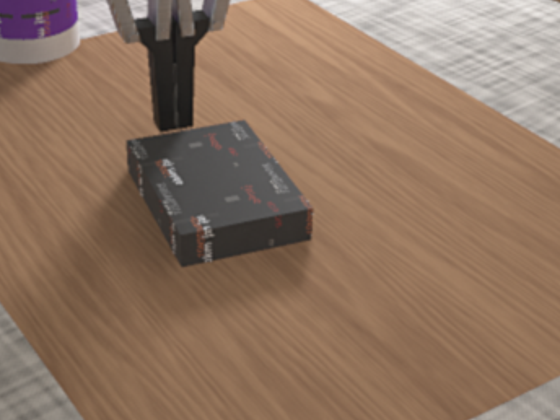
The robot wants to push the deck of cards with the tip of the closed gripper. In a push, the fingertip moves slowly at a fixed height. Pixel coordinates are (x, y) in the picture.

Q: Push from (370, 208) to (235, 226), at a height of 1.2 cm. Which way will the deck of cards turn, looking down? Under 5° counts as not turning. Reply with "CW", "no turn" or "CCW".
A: CW
